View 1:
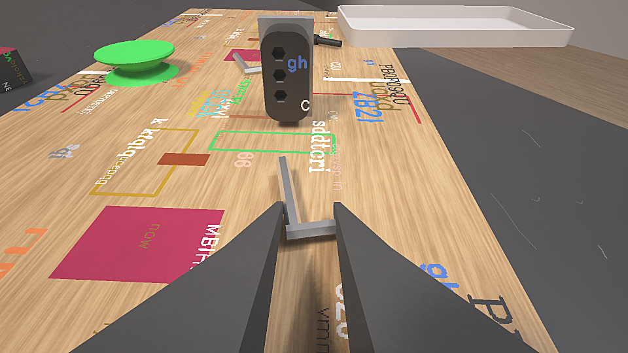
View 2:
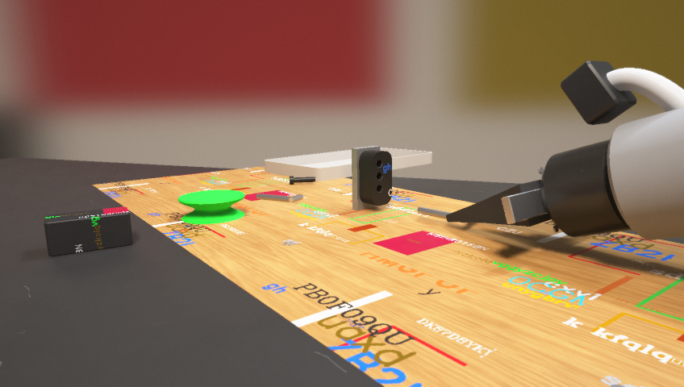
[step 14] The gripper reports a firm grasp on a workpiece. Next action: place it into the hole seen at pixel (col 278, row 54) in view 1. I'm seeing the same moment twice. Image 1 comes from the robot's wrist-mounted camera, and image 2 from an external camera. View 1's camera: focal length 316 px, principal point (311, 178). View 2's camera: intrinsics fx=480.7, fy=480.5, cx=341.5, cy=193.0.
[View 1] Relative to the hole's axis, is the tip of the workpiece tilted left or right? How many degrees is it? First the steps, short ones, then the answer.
Tip at (282, 160)
50 mm back along its center line: (295, 238)
If it were straight, that would be at (275, 236)
The difference has a component of 20.4 px right
At about 2.62 px/mm, that's 20.4 / 2.62 = 7.8 mm
Its tail end leans asin(7.8 / 50) = 9° that way, so its tip points left
So: left, 9°
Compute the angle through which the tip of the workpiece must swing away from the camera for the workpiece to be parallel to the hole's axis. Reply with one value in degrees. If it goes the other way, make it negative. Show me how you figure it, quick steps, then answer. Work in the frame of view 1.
Tip at (282, 160)
50 mm back along its center line: (295, 238)
If it were straight, that would be at (275, 236)
The difference has a component of 1.0 px away from the camera
At about 1.77 px/mm, that's 1.0 / 1.77 = 0.6 mm
Its tail end leans asin(0.6 / 50) = 1° that way, so its tip points toward the camera
So: 1
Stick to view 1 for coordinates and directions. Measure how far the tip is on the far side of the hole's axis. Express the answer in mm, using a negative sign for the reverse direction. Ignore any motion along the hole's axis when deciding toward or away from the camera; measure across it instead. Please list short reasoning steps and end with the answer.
View 1: tip at (282, 160), hole at (278, 54)
View 2: tip at (418, 209), hole at (379, 163)
Let g be the gap along the axis, d the offset away from view 1's camera, and s the offset to the right in view 1
s ≈ 8.5 mm
In view 1 it looks 48.5 mm out along the axis: 0.3 g + 0.95 d - 0.07 s = 48.5
In view 2 it looks 40.1 mm out along the axis: 0.71 g + 0.02 d + 0.7 s = 40.1
Solving: g = 47.1 mm, d = 36.8 mm
So: 36.8
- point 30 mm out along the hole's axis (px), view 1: (274, 73)
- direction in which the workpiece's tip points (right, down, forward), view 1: [-0.18, -0.64, 0.75]
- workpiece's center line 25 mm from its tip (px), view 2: (443, 214)
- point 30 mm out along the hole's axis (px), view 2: (403, 166)
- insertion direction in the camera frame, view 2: [-0.65, -0.13, 0.75]
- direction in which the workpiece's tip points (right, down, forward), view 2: [-0.76, -0.15, 0.64]
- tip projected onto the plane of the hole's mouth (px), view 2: (381, 202)
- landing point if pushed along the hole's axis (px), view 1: (285, 117)
